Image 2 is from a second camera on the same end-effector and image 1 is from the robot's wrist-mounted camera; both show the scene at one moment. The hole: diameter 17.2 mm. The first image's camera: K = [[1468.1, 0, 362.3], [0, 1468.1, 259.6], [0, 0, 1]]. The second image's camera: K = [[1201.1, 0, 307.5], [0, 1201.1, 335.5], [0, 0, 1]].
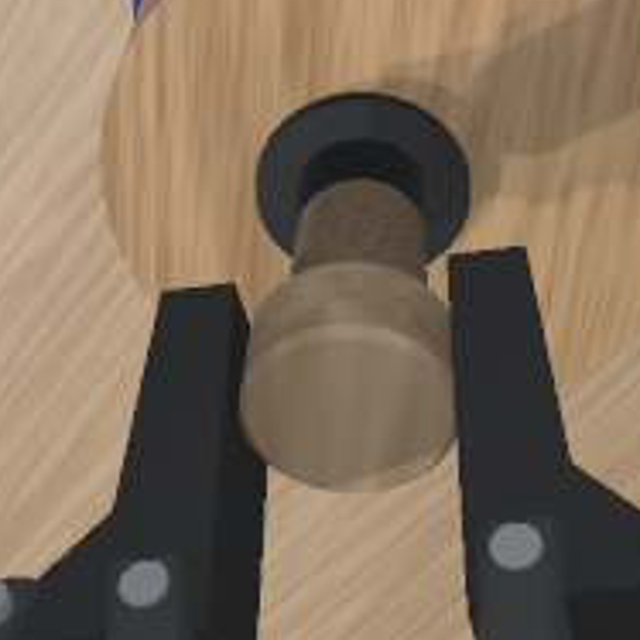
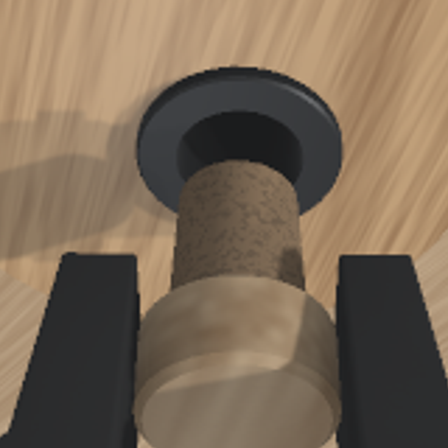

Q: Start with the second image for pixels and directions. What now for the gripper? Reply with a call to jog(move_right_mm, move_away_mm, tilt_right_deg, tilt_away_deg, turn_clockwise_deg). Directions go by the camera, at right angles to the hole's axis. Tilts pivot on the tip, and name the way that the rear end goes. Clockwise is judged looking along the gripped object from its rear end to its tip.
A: jog(0.2, -0.1, 0, 0, 0)
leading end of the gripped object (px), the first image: (361, 232)
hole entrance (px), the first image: (362, 196)
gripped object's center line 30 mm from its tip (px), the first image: (351, 390)
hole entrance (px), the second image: (239, 160)
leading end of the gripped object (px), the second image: (238, 204)
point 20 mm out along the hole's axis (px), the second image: (239, 270)
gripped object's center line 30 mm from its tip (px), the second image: (237, 390)
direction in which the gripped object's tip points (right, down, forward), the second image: [-0.03, -0.78, 0.63]
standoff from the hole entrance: 8.3 mm
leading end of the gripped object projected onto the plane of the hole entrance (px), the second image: (238, 160)
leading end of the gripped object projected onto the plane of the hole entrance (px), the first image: (363, 195)
